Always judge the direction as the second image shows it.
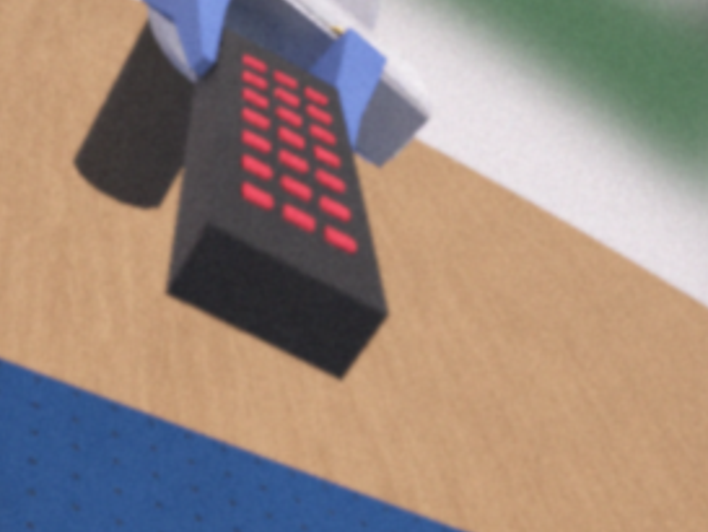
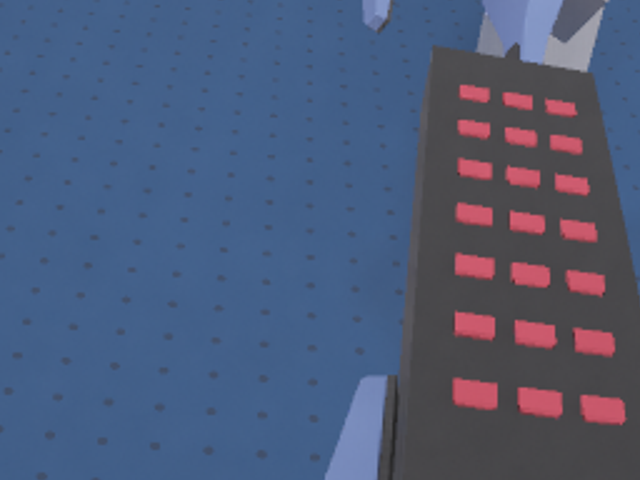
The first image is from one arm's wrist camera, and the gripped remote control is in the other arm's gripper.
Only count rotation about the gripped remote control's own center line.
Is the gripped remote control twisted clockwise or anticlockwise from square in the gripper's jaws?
clockwise
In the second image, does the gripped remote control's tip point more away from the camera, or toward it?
away
